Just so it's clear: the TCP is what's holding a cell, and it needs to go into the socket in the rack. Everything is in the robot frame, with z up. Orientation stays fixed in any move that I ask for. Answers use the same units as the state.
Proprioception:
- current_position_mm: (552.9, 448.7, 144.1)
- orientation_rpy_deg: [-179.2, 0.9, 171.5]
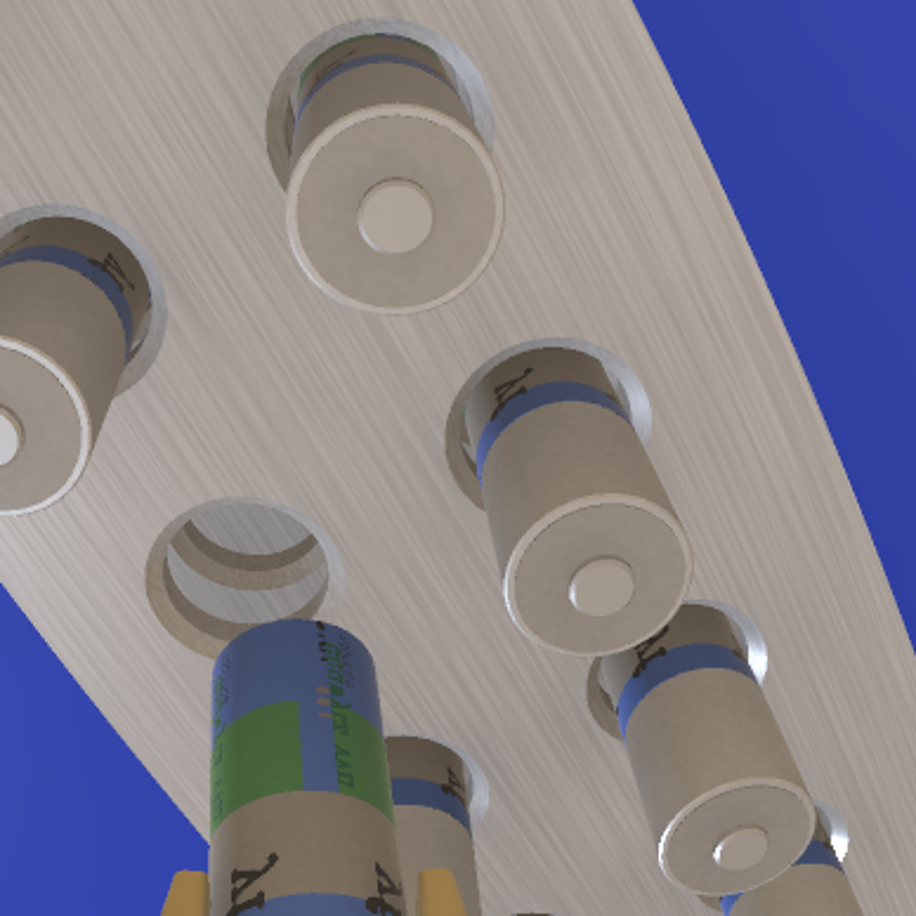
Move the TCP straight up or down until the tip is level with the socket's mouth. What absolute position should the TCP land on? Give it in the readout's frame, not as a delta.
(552.9, 448.7, 132.0)
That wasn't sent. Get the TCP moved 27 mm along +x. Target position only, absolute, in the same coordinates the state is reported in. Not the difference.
(579.9, 448.7, 144.1)
